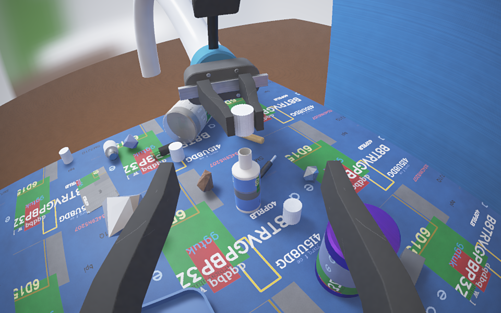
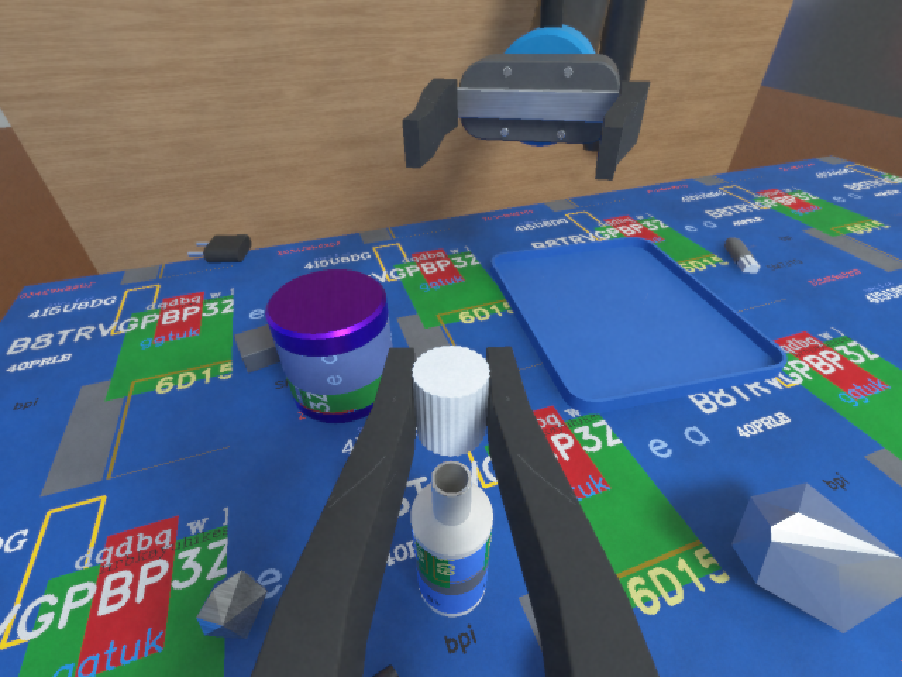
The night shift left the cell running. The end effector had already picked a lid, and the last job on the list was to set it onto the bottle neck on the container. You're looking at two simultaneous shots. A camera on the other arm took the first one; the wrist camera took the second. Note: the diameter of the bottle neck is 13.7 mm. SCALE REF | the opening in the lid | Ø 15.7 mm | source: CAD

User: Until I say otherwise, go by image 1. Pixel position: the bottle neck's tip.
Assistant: (244, 151)
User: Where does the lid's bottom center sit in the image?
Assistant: (243, 130)
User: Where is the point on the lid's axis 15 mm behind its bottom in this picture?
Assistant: (242, 117)
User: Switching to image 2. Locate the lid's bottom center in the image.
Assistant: (451, 428)
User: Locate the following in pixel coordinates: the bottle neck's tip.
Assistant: (451, 477)
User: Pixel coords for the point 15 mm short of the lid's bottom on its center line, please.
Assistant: (451, 391)
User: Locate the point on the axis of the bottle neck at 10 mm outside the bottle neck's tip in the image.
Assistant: (451, 460)
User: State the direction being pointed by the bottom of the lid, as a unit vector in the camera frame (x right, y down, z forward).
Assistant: [0.00, 0.79, 0.62]
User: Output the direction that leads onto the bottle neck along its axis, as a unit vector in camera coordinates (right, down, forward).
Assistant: [0.01, 0.77, 0.64]
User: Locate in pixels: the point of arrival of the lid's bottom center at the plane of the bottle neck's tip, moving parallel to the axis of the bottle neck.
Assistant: (451, 477)
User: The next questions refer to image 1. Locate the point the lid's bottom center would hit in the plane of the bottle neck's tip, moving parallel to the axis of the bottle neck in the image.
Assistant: (244, 151)
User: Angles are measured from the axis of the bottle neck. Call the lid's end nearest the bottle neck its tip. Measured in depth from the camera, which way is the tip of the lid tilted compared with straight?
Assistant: Away from the camera
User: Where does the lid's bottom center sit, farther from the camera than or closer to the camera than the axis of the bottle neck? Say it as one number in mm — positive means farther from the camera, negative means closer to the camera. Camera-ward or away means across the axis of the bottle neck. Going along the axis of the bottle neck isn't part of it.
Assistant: 0
